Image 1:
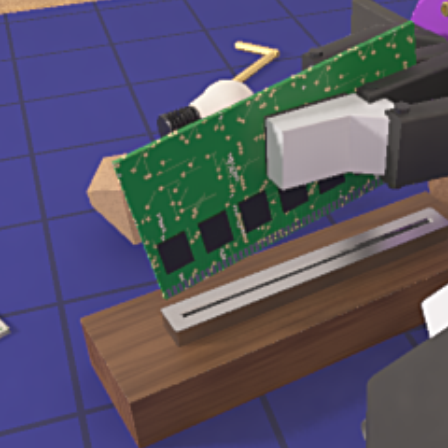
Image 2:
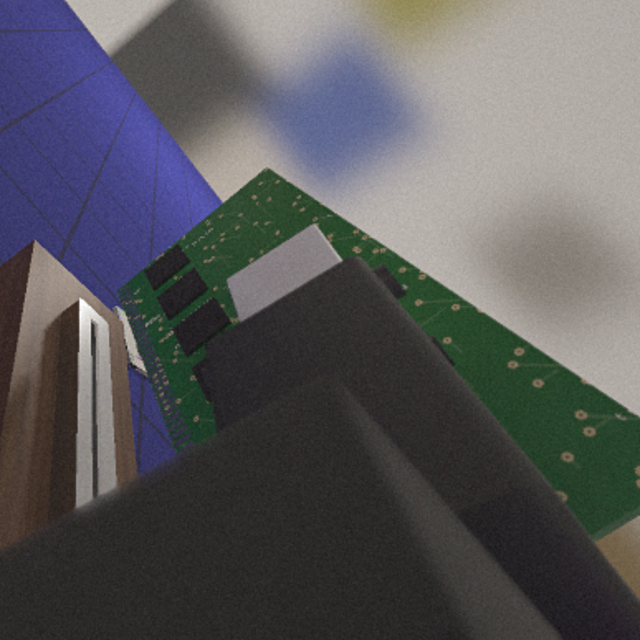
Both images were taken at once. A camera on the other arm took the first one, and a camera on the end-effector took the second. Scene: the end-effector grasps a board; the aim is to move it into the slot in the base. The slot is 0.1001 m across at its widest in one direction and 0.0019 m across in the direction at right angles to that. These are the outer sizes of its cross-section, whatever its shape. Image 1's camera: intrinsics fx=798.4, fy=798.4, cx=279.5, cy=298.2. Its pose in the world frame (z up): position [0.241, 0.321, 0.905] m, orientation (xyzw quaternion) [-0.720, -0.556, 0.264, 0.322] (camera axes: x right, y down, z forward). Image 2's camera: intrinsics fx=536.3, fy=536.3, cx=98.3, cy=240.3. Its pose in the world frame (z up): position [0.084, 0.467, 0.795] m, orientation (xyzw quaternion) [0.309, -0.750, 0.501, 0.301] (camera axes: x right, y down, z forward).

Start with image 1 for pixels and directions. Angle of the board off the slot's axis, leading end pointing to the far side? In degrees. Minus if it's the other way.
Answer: +5

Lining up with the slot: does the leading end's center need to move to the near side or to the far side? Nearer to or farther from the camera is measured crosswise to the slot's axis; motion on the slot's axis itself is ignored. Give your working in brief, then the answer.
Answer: Image 1: leading end at (298, 228), slot at (314, 263)
Image 2: leading end at (164, 418), slot at (97, 483)
Let g be the gap along the axis, d the offset away from image 1's camera, and s the offset to the right in image 1
s ≈ -5.3 mm
In image 1 it looks 11.7 mm out along the axis: 0.78 g + 0.62 d + 0.01 s = 11.7
In image 2 it looks -4.4 mm across the axis (down is positive): 0.96 d + 0.27 s = -4.4
Solving: g = 17.5 mm, d = -3.1 mm
Answer: far side

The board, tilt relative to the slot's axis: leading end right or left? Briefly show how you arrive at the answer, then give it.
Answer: Leading end at (298, 228)
50 mm back along its center line: (272, 95)
If it were straight, that would be at (297, 86)
The difference has a component of 24.8 px left
At about 3.49 px/mm, that's 24.8 / 3.49 = 7.1 mm
Its back end leans asin(7.1 / 50) = 8° that way, so its leading end points right
Answer: right

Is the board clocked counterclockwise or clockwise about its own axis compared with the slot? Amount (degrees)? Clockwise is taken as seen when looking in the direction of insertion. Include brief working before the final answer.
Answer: Across its leading end, its midline runs from (172, 295) to (413, 166)
Matched to the slot, that would run from (171, 294) to (414, 167)
So it's rolled about 1° counterclockwise
Answer: counterclockwise, 1 deg
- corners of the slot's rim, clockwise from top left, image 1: (188, 310), (423, 220), (426, 222), (190, 313)
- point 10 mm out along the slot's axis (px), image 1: (314, 240)
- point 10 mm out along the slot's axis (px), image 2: (136, 461)
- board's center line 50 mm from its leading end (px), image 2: (375, 258)
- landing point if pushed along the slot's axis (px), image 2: (97, 457)
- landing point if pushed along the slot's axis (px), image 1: (299, 269)

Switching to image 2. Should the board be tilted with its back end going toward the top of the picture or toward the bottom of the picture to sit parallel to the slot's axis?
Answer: down

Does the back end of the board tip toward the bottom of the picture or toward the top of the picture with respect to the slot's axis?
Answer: up
